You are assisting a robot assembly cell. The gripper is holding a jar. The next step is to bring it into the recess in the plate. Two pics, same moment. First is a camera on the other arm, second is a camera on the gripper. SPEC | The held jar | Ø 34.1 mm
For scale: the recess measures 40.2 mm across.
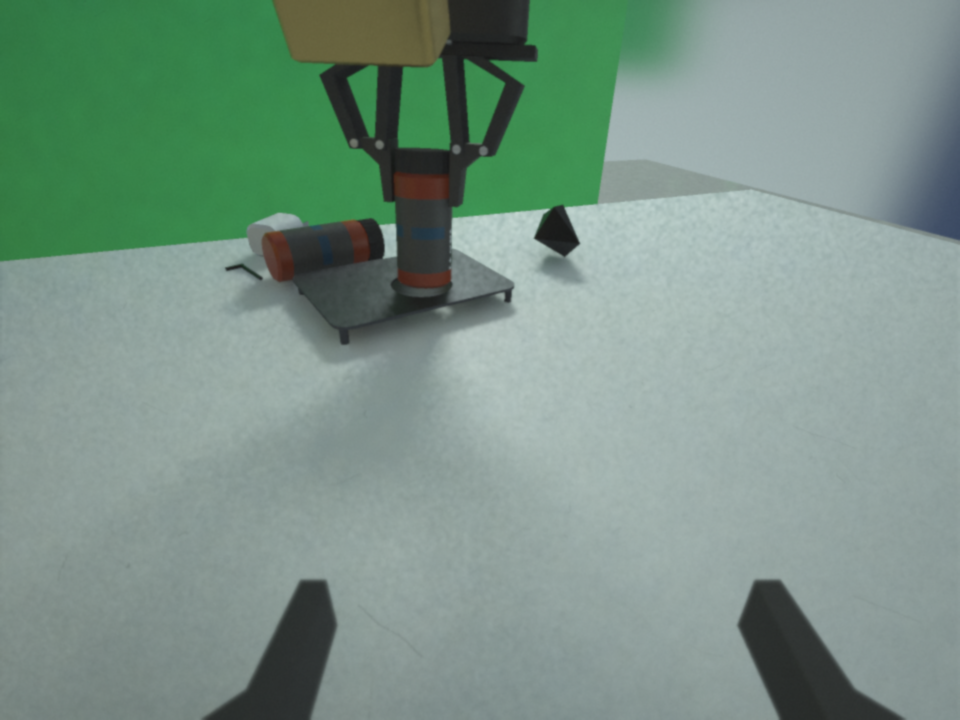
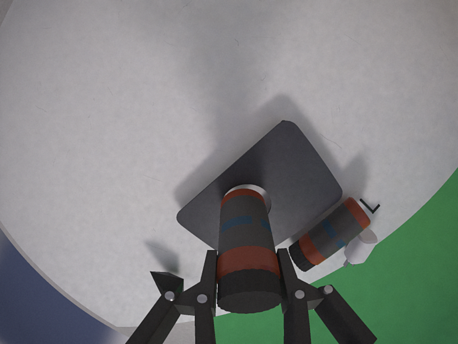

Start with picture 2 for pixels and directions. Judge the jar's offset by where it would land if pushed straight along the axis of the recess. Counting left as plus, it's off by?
2.7 mm
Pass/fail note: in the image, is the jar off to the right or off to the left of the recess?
Off to the left
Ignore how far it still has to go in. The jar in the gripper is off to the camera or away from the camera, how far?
To the camera, 4.3 mm.
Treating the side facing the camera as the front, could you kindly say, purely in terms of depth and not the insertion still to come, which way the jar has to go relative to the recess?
Toward the back
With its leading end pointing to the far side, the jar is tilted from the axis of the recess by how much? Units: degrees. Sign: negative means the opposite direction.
-6
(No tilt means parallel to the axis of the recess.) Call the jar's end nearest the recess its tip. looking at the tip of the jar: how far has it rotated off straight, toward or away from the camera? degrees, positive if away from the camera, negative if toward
-6°
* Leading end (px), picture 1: (424, 281)
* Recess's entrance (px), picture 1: (421, 284)
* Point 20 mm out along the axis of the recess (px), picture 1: (421, 254)
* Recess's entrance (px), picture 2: (246, 206)
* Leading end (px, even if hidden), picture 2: (242, 205)
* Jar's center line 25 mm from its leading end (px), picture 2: (244, 228)
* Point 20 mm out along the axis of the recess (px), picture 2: (248, 222)
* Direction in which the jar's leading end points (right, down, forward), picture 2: [0.00, -0.48, 0.88]
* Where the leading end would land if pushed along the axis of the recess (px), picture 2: (242, 202)
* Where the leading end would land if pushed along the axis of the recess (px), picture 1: (424, 286)
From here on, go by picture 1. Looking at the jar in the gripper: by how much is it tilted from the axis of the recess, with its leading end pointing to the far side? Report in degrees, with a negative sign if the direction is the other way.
-5
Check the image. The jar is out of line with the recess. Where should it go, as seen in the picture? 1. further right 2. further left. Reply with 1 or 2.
2
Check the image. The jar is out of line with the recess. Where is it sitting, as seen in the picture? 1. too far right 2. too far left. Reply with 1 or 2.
1
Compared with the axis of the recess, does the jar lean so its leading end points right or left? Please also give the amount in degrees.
Left, 1°
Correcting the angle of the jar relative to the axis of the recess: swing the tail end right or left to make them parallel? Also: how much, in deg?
Left, 1°
